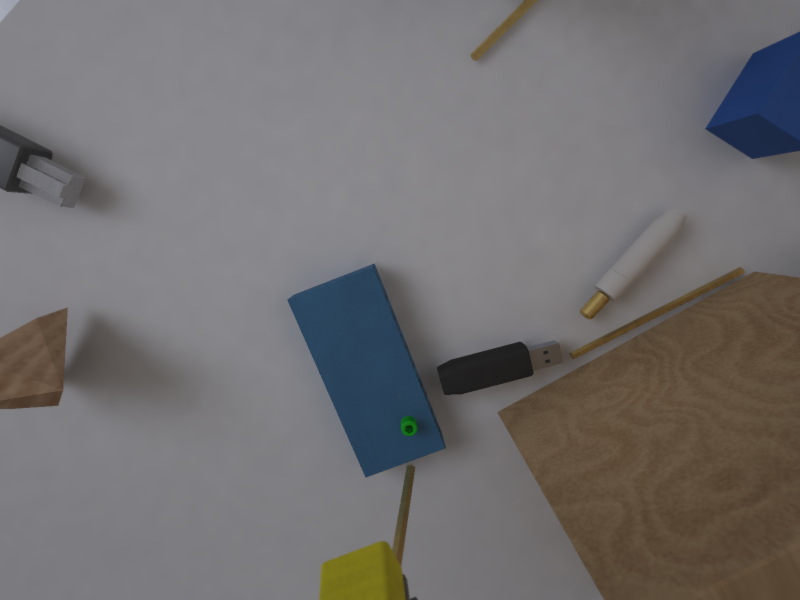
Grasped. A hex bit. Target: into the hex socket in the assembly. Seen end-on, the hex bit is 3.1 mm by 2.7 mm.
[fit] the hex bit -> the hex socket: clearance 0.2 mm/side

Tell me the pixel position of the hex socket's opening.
(409, 429)
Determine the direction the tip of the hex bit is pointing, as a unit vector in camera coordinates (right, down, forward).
[0.12, -0.23, 0.97]
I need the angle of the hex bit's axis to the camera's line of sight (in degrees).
35°
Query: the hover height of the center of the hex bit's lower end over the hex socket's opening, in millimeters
22 mm
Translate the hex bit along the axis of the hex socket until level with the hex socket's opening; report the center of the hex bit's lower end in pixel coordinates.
(407, 434)
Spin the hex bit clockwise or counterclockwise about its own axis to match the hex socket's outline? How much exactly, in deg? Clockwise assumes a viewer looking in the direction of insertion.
Unclear from this view: somewhere between 18° clockwise and 11° counterclockwise. A closer look or another angle would help.
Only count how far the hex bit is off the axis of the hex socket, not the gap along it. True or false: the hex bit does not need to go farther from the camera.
True
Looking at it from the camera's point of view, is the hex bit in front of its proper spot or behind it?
behind
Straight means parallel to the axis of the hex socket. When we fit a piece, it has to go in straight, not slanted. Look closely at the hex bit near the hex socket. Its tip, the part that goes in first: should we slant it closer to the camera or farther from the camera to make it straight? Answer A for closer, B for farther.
B
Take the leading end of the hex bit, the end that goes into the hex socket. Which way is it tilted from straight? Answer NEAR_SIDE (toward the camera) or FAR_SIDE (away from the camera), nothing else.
NEAR_SIDE
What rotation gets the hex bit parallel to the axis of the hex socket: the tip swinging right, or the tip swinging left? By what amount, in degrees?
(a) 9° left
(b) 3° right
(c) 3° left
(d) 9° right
a
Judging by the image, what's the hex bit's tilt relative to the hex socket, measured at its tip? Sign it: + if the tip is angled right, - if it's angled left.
9°
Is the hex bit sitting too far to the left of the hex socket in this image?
Yes
